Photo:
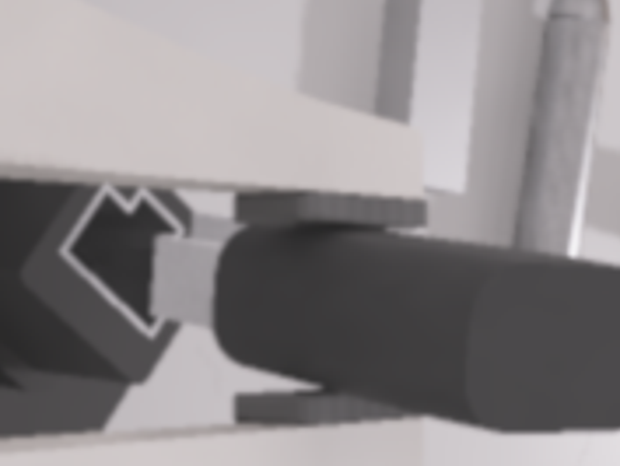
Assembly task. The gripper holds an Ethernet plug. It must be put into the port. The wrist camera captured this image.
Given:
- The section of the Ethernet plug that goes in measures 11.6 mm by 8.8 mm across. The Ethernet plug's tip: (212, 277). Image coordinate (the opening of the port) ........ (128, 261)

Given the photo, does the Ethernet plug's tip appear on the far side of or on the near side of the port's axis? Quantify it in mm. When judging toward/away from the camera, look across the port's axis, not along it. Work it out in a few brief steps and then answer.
Leading end at (212, 277), port at (128, 261)
Gap along the axis ≈ 12.1 mm
Pushed straight in, it lands at (127, 271)
Its miss has a component of 0.6 px to the near side
Scale that way ≈ 9.02 px/mm
Offset = 0.6 / 9.02 = 0.1 mm
Answer: Near side, 0.1 mm

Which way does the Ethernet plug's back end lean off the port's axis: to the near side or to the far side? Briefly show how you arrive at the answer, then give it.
If it were straight, the Ethernet plug would be seen about 39° from end-on
It's seen about 30° from end-on
Its back end leans 39 - 30 = 9° to the near side, so its leading end points to the far side
Answer: Near side

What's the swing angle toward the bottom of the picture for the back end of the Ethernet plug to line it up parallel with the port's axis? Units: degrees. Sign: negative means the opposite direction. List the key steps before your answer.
Leading end at (212, 277)
30 mm back along its center line: (417, 318)
If it were straight, that would be at (468, 293)
The difference has a component of 27.1 px toward the bottom of the picture
At about 13.57 px/mm, that's 27.1 / 13.57 = 2.0 mm
Its back end leans asin(2.0 / 30) = 4° that way, so its leading end points toward the top of the picture
Answer: -4

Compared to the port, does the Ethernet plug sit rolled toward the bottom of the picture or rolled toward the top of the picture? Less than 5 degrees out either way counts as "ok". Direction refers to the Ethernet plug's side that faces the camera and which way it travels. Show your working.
Across its leading end, its midline runs from (209, 328) to (216, 226)
Matched to the port, that would run from (182, 317) to (242, 237)
So it's rolled about 37° toward the bottom of the picture
Answer: Down
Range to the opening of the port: 17.0 cm
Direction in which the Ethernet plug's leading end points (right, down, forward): [-0.59, -0.11, 0.80]
